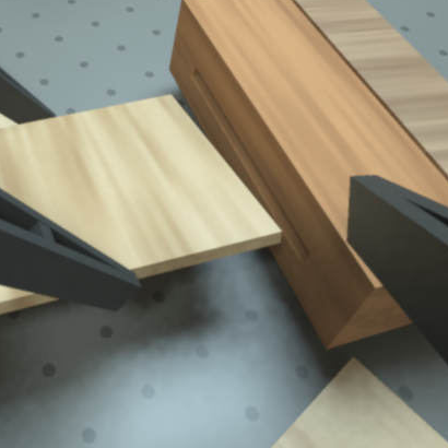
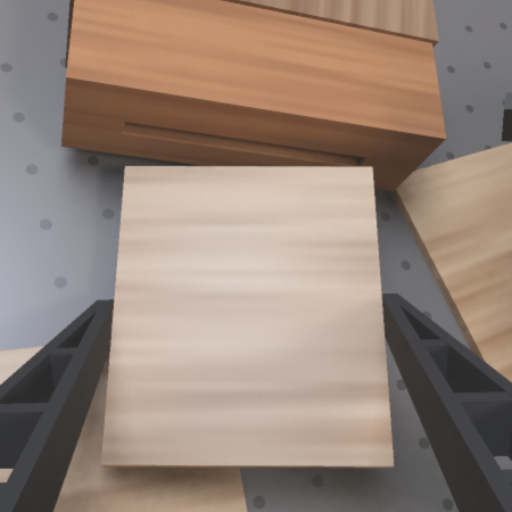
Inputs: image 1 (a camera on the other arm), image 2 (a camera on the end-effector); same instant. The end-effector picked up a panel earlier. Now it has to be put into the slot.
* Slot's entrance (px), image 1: [241, 151]
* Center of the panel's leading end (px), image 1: [217, 156]
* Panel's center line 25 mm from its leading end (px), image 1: [127, 176]
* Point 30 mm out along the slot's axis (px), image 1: [135, 174]
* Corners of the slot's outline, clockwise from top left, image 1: [194, 64], [308, 252], [302, 262], [191, 76]
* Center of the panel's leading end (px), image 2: [248, 169]
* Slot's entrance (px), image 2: [248, 146]
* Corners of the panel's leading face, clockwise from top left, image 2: [125, 165], [372, 166], [370, 172], [127, 171]
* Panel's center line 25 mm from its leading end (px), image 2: [248, 258]
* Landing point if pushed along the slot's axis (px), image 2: [248, 145]
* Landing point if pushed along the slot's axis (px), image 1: [241, 151]

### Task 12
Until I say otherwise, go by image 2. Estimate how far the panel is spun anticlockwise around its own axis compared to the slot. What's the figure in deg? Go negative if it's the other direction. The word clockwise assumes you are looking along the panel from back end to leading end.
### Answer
16.3

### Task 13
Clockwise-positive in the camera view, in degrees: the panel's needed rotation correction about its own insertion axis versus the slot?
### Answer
16.3°

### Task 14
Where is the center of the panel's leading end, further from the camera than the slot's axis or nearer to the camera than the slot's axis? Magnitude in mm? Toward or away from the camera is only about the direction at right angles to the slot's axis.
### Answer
0.2 mm nearer

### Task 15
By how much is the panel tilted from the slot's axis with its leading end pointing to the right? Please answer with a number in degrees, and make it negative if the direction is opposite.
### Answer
1.0

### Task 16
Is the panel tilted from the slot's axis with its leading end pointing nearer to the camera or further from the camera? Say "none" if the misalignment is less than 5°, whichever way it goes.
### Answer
none
